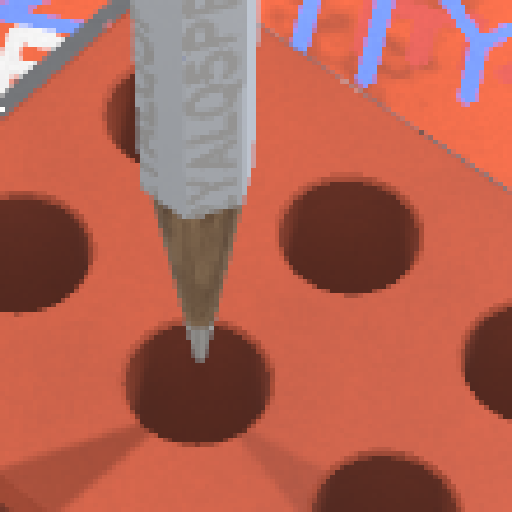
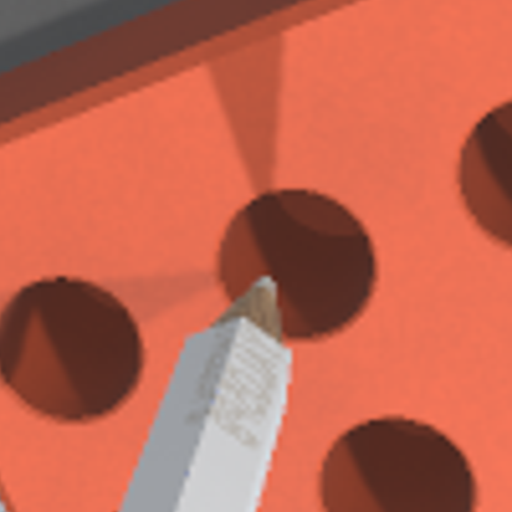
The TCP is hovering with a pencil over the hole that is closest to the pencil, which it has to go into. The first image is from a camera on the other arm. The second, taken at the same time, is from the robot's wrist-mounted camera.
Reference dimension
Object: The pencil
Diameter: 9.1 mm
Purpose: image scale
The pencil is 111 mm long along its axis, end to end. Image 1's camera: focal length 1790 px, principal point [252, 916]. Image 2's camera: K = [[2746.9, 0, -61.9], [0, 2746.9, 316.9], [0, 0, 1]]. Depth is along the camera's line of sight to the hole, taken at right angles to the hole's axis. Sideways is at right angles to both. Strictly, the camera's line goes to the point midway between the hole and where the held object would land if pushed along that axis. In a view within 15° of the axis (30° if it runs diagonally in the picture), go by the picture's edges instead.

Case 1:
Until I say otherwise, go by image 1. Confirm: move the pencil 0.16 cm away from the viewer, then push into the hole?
No. Swing the pencil's back end 2° toward the viewer, pivoting on its leading end. Then make that move, and push it straight in.
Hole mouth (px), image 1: [197, 380]
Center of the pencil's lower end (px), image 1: [200, 357]
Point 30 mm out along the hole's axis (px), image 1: [193, 127]
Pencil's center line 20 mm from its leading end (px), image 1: [197, 181]
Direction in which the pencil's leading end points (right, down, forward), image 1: [-0.02, 0.38, 0.92]
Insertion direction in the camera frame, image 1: [-0.02, 0.34, 0.94]
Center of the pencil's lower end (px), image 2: [266, 280]
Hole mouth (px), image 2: [294, 265]
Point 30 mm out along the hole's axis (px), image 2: [237, 392]
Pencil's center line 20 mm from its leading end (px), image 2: [237, 369]
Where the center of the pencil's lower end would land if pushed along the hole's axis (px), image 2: [276, 260]
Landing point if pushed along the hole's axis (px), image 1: [200, 395]
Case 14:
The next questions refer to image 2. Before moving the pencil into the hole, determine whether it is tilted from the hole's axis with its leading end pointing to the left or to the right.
Left
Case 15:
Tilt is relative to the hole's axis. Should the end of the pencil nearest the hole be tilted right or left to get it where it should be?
right
